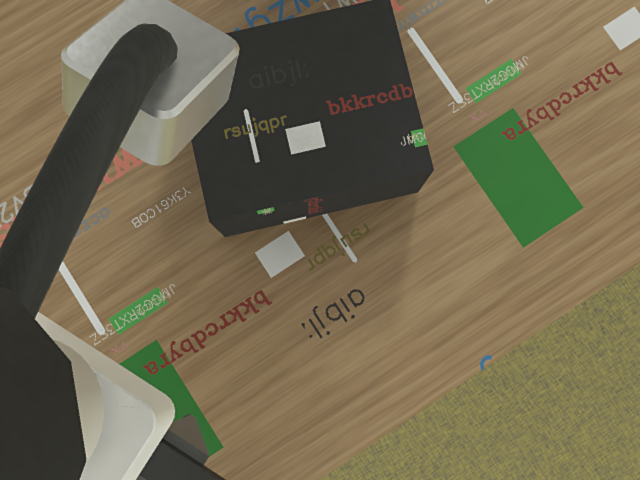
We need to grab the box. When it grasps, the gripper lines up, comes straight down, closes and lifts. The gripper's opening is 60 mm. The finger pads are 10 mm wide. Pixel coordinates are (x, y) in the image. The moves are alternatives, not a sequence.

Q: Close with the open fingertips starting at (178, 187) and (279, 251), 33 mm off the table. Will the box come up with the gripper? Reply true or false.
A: false

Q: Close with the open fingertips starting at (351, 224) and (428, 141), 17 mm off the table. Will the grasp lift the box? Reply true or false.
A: false
